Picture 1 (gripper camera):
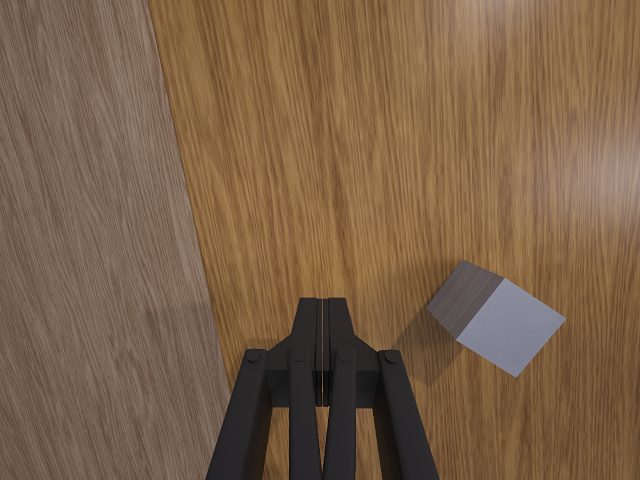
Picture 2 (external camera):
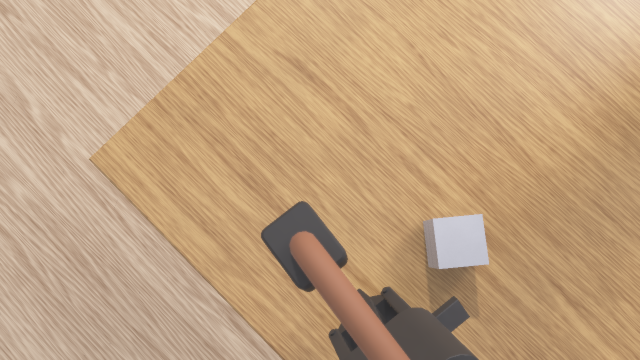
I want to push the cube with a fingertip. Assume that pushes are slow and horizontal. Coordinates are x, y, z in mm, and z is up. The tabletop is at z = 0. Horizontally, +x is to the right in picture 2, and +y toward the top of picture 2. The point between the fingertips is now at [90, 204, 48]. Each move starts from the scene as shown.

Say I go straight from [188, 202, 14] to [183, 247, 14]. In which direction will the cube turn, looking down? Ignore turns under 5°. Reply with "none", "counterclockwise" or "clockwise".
counterclockwise

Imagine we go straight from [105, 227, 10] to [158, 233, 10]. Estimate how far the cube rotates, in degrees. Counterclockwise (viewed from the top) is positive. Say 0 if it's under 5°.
56

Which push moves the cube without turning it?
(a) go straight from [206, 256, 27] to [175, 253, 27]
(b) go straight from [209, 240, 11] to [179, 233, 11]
(a)
